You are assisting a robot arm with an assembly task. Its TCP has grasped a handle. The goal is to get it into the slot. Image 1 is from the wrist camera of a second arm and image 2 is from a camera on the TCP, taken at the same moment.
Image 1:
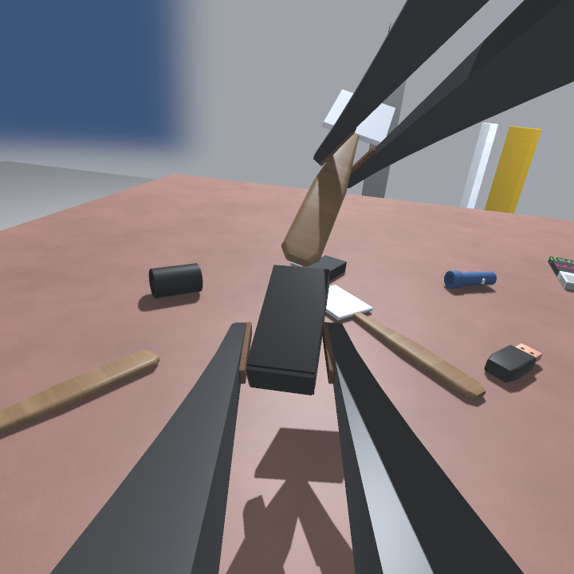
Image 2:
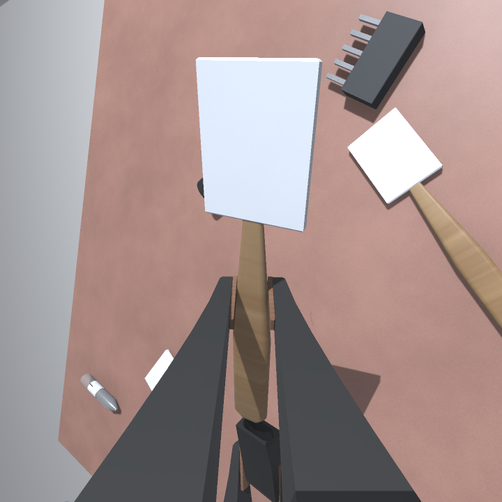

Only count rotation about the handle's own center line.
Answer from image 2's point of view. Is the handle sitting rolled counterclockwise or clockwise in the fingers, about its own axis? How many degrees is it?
25° clockwise
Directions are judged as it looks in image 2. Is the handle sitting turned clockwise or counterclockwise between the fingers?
clockwise
